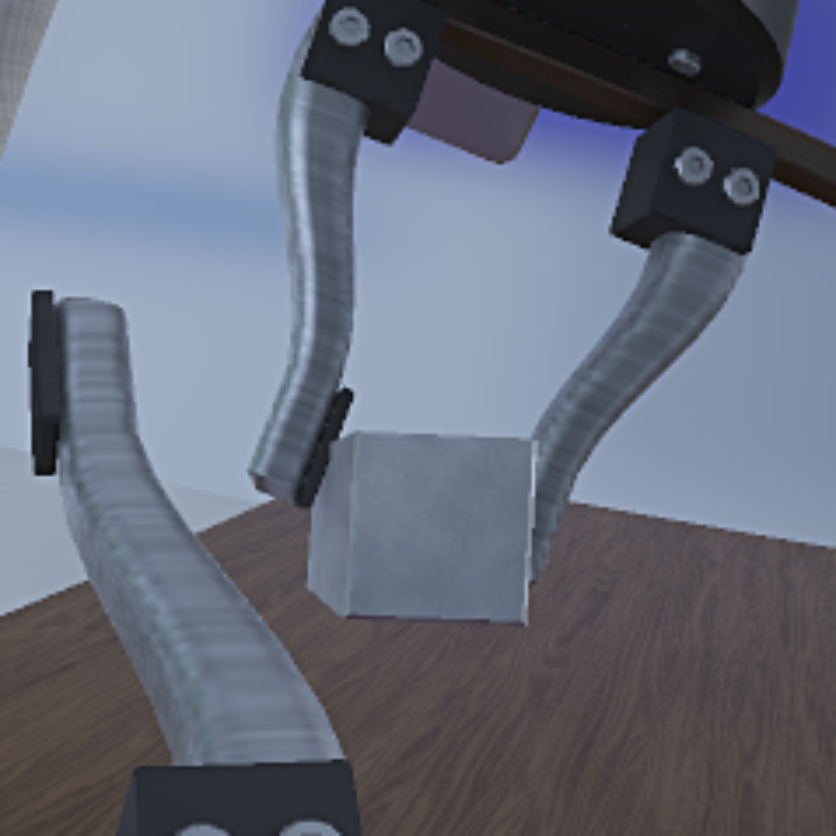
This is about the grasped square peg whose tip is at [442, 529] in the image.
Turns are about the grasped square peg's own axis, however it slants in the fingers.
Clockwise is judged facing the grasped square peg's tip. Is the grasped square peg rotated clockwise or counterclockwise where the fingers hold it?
counterclockwise

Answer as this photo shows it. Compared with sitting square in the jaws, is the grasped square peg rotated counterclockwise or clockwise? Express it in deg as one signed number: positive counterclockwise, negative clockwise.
18

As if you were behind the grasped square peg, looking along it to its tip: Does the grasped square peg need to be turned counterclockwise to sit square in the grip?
yes

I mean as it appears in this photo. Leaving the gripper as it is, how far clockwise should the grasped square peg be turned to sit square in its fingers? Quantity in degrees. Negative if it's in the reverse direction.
18
